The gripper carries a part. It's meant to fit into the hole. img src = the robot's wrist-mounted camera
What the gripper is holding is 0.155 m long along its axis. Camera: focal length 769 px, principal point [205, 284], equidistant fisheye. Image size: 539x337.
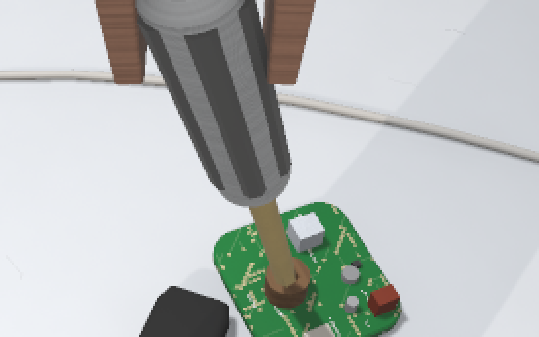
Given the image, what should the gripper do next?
Tilt the part's back end 8° right and 15° farther from the camera, pivoting on its tip. Twist it 24° counterclockwise, as seen from its back end. Move the part 0.6 mm right and 5.8 mm farther from the camera. Then guide it straight in.
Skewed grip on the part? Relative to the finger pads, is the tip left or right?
Right
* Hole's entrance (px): [287, 274]
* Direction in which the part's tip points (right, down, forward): [0.20, 0.30, 0.93]
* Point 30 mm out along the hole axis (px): [296, 224]
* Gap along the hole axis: 7.4 mm
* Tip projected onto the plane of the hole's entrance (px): [283, 288]
